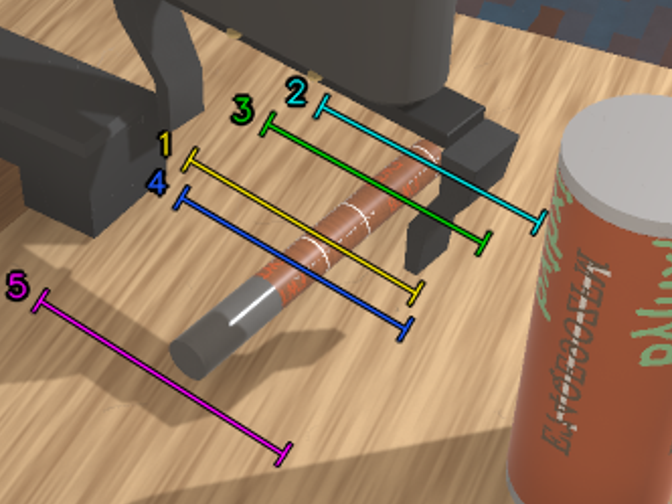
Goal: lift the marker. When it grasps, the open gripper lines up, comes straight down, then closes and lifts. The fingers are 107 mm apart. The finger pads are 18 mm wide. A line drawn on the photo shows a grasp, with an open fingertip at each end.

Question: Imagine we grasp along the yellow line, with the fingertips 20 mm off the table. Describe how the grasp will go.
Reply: The fingers miss it, and close on air.
